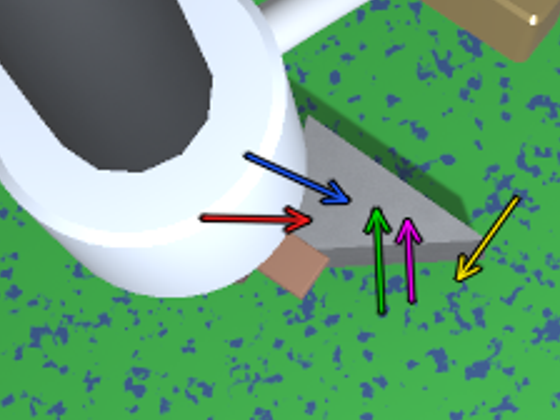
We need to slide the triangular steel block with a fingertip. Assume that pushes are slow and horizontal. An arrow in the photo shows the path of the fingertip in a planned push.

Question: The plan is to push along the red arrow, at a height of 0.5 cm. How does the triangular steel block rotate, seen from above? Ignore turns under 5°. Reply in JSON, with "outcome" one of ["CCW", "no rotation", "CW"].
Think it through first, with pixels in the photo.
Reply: The push goes from (203, 218) to (307, 220).
In the photo, it goes mostly right.
The center of mass is at (355, 212). Projected to the push's height, it's at (357, 220).
The push's line passes through the center of mass.
Pushing right, through the center of mass, slides it with almost no turn.
Answer: {"outcome": "no rotation"}
